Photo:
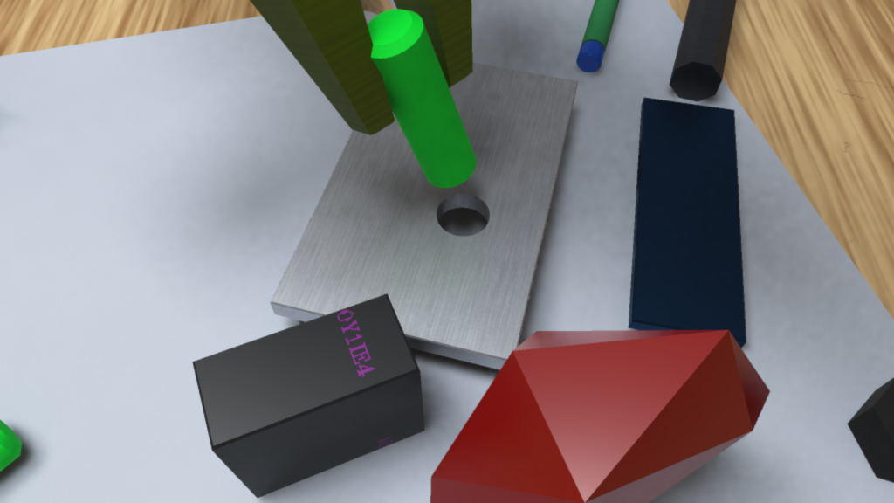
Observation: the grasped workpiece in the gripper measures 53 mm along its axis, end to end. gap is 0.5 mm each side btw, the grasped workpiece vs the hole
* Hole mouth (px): [463, 214]
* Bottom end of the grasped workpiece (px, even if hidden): [452, 170]
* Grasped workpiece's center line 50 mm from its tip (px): [392, 36]
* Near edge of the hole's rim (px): [462, 236]
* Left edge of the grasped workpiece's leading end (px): [433, 173]
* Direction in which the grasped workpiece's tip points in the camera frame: [0.28, 0.50, 0.82]
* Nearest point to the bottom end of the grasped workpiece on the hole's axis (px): [464, 182]
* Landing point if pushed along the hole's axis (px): [451, 202]
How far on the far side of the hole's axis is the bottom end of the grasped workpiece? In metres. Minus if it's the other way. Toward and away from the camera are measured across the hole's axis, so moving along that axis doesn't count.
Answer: 0.0044
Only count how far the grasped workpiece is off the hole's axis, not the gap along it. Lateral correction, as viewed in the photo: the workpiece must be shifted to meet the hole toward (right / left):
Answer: Right
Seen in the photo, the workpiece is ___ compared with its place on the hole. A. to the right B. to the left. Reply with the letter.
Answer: B
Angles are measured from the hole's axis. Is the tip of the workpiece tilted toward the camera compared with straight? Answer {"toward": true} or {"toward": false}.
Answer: {"toward": false}
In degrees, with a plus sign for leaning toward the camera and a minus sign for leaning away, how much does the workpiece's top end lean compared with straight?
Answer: +2.5°
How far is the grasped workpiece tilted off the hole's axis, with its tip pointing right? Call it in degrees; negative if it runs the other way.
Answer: 16.5
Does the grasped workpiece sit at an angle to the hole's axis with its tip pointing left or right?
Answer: Right
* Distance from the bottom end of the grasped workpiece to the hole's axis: 0.0057 m
